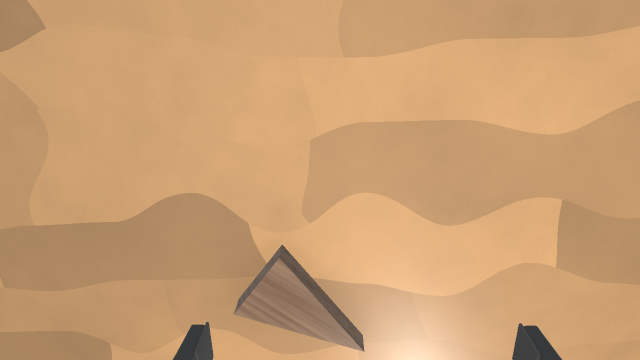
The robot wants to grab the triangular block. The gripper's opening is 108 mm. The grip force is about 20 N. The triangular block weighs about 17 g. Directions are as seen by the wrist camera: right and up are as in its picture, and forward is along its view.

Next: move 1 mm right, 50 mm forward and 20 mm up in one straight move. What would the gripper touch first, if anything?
Nothing

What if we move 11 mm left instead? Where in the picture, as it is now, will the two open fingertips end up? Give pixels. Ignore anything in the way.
(181, 339) and (484, 340)
